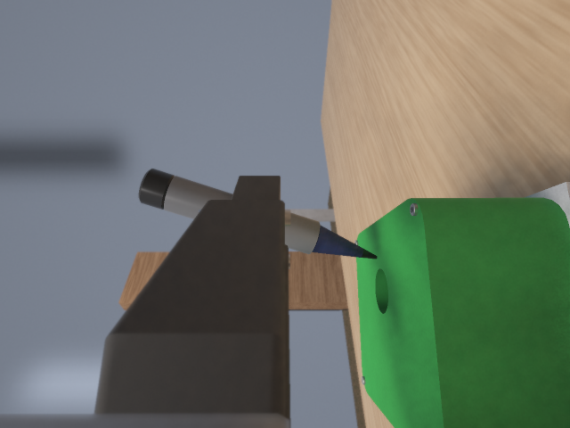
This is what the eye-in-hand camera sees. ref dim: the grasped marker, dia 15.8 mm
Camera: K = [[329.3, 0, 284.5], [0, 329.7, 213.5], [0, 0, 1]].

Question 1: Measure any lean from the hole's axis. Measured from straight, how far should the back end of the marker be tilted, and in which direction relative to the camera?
11°, away from the camera

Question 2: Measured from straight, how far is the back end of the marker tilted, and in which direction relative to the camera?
11°, toward the camera

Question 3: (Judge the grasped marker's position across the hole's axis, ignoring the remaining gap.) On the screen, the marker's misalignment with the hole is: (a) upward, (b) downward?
(a) upward

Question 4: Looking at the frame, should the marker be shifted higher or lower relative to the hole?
Lower

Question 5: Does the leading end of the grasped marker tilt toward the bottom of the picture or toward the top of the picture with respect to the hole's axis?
down

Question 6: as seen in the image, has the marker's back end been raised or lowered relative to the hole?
it's been raised.

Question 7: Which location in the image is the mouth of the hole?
(381,290)

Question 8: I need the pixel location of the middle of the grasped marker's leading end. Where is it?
(376,257)

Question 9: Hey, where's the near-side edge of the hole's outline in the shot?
(388,291)

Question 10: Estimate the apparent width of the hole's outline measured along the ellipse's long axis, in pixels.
45

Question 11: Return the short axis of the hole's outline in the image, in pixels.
13

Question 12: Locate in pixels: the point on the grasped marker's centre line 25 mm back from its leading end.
(327,242)

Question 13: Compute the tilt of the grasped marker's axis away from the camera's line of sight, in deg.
65

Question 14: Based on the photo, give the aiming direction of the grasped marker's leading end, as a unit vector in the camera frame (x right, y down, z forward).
[0.94, 0.30, 0.14]

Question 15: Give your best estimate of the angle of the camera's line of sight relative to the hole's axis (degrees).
74

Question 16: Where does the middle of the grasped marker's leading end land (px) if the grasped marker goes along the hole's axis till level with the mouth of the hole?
(379,257)

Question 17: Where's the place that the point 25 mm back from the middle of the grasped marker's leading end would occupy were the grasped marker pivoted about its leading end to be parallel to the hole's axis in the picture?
(323,257)

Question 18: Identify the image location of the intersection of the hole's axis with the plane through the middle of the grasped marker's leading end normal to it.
(378,290)

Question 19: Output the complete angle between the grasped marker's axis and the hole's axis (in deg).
19
